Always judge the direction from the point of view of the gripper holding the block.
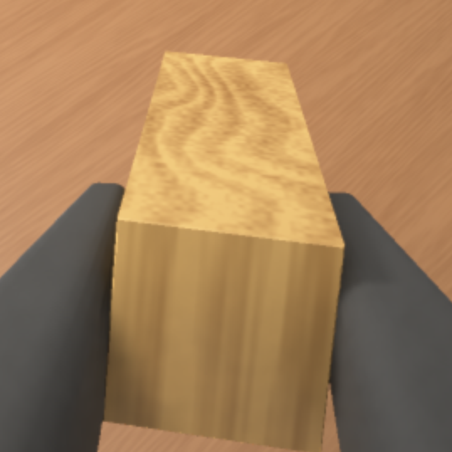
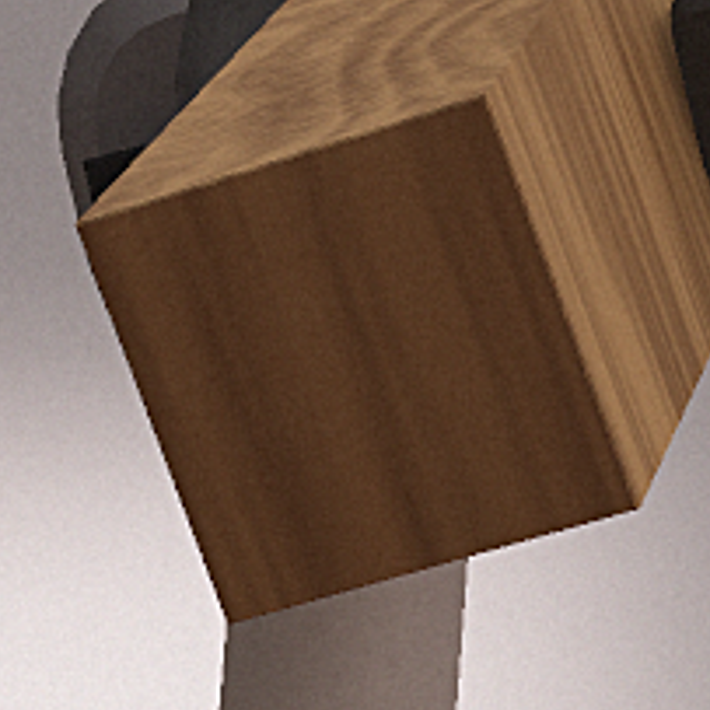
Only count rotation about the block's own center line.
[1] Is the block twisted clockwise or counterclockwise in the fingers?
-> clockwise
